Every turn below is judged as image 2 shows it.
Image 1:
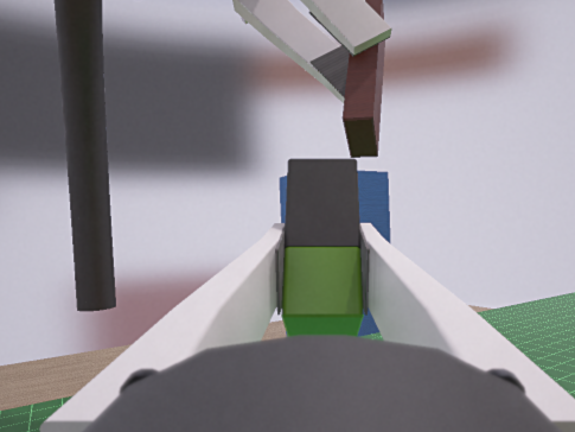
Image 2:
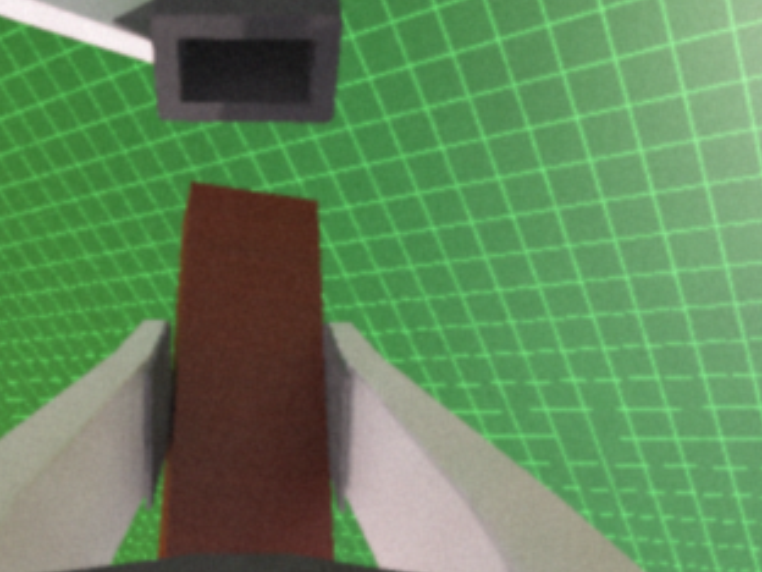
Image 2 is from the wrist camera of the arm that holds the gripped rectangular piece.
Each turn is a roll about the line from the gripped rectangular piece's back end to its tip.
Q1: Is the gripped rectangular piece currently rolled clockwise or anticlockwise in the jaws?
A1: Clockwise
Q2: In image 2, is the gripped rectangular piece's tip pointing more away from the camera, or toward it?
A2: Away
